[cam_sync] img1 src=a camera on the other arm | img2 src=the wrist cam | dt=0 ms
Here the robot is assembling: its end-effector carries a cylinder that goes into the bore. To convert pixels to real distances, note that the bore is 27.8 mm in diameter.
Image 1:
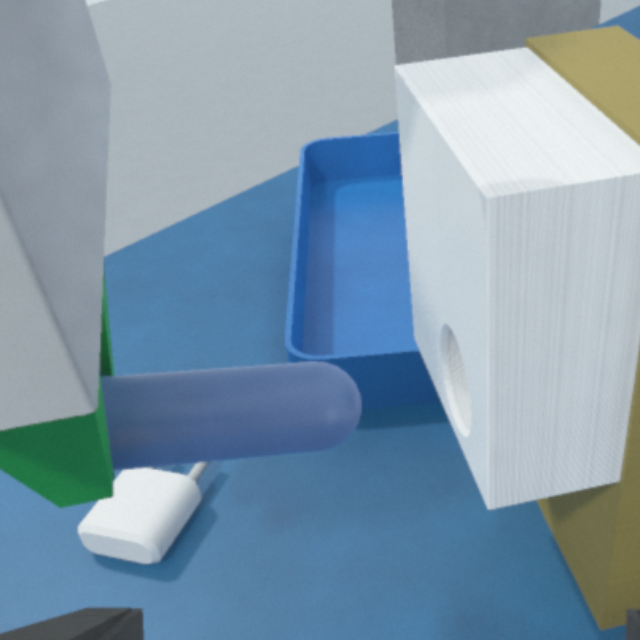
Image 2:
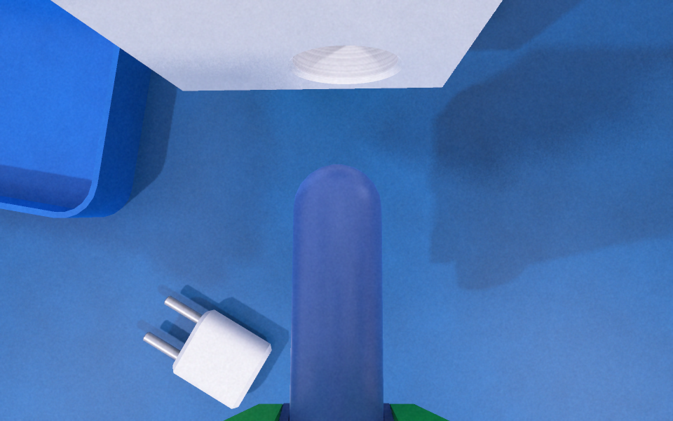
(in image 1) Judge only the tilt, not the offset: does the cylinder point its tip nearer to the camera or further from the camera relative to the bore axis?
further
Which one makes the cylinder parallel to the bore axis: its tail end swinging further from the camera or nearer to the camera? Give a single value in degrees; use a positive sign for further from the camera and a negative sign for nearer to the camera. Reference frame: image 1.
4.9
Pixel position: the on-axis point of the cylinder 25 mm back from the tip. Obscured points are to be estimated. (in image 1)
[264, 410]
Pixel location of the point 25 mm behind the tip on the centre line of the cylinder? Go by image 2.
[337, 259]
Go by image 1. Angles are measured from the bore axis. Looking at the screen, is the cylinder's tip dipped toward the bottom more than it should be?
Yes
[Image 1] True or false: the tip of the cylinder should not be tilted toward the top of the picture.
False
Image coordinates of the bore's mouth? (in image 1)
[455, 380]
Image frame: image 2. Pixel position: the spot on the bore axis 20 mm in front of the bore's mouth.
[345, 143]
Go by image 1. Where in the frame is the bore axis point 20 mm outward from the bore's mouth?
[381, 395]
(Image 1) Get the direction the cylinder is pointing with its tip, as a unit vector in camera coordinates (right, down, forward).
[0.97, -0.10, 0.23]
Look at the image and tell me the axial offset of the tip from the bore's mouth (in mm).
25.7 mm
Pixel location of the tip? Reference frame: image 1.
[359, 402]
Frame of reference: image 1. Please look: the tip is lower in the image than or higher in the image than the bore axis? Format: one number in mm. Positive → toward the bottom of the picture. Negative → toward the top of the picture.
0.9
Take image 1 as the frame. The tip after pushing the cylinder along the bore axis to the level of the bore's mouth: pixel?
[453, 384]
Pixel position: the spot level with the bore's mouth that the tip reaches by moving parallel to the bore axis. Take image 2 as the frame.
[337, 70]
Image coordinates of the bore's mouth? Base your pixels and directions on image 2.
[345, 67]
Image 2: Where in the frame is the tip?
[337, 166]
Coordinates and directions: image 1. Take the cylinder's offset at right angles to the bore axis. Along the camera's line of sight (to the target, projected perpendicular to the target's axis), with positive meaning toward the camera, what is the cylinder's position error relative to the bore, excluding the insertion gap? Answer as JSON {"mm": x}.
{"mm": -3.4}
